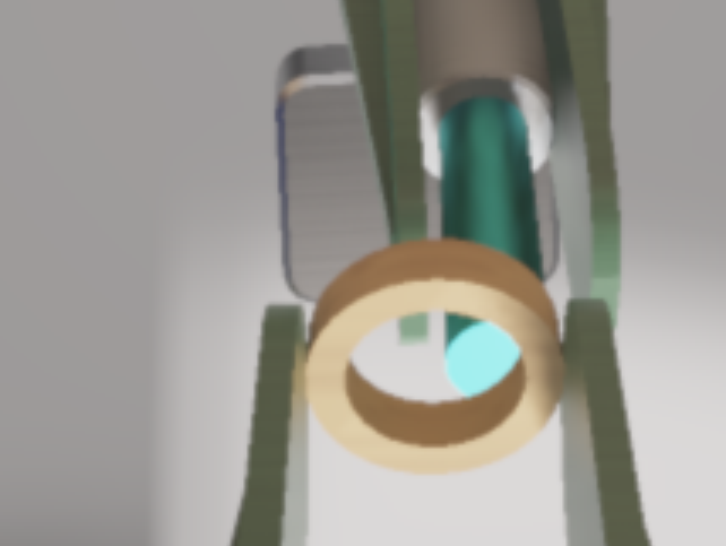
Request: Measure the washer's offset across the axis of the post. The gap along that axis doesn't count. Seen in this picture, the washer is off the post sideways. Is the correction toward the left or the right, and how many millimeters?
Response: Toward the right, 5.4 mm
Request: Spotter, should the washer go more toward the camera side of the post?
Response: No
